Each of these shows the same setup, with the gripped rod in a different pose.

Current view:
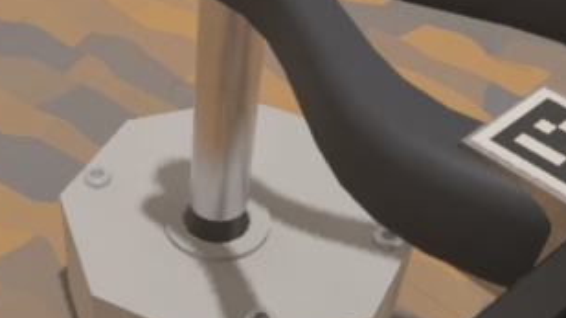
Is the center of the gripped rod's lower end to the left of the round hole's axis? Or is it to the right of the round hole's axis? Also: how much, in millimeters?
0.0 mm
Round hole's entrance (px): (217, 218)

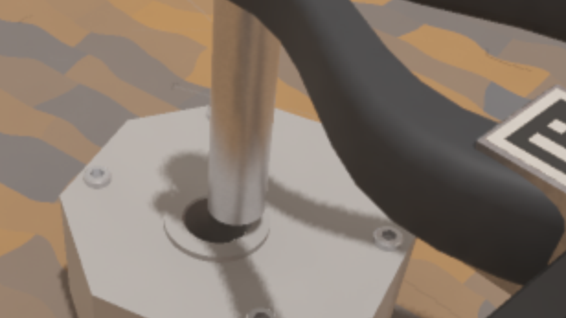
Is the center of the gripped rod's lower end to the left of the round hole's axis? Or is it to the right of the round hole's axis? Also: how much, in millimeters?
Right, 4.2 mm
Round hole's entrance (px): (217, 218)

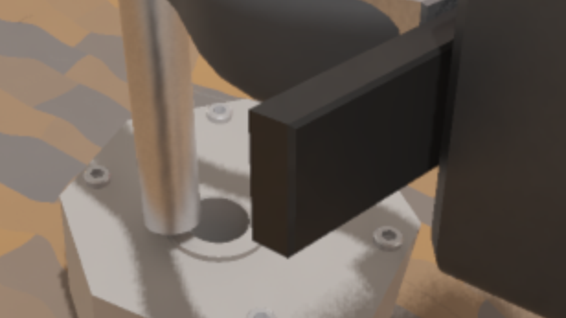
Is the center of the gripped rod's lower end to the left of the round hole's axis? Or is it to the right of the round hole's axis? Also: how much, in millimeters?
Left, 10.1 mm
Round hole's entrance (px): (217, 218)

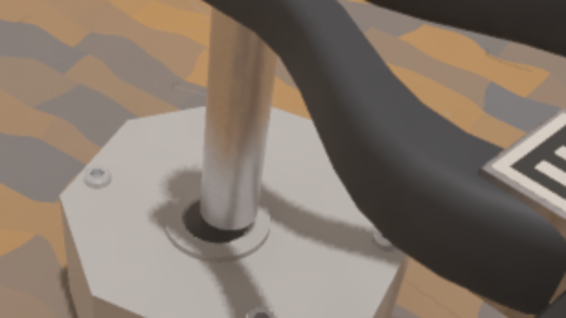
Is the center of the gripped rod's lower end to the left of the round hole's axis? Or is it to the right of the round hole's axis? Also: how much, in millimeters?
Right, 2.5 mm
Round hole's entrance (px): (217, 218)

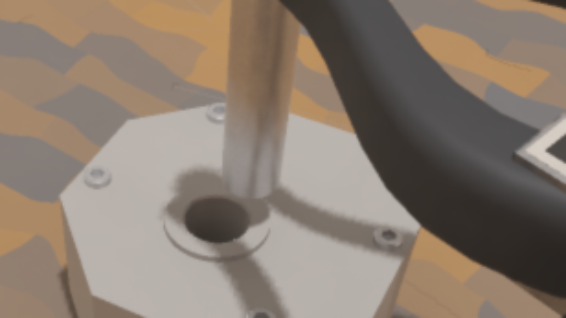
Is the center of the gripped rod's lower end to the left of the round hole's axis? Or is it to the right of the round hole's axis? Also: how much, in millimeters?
Right, 6.8 mm
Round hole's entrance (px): (217, 218)

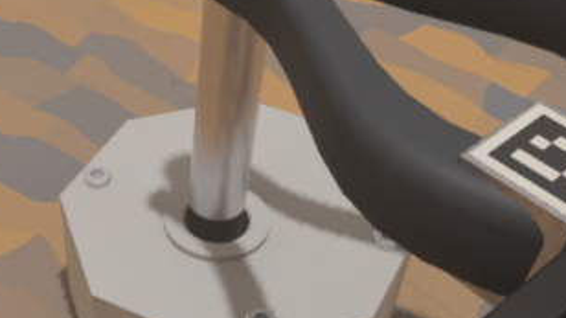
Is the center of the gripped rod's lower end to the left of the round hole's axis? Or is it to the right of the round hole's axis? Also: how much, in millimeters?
Left, 0.3 mm
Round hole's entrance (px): (217, 218)

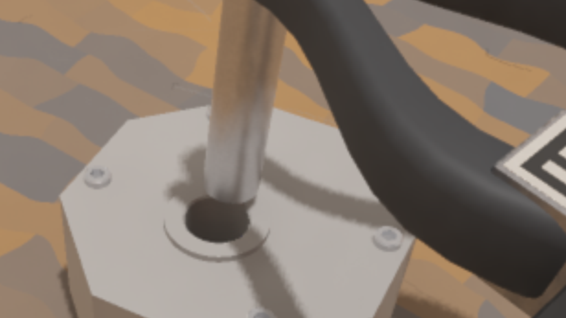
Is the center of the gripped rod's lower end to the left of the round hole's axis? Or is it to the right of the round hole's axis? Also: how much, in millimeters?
Right, 2.5 mm
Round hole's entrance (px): (217, 218)
